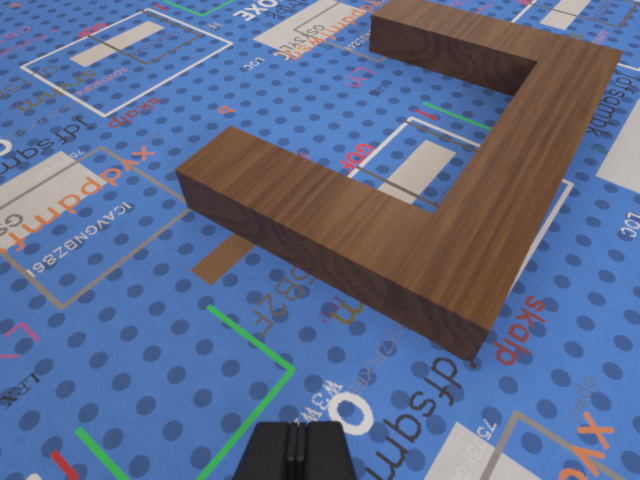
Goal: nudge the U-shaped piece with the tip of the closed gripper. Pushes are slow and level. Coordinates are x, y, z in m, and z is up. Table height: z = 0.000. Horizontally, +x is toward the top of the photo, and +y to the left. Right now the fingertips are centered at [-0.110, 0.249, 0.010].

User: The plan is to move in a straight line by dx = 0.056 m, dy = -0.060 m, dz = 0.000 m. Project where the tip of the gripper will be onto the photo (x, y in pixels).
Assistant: [493, 257]

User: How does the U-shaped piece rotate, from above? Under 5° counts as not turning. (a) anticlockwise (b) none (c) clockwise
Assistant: a
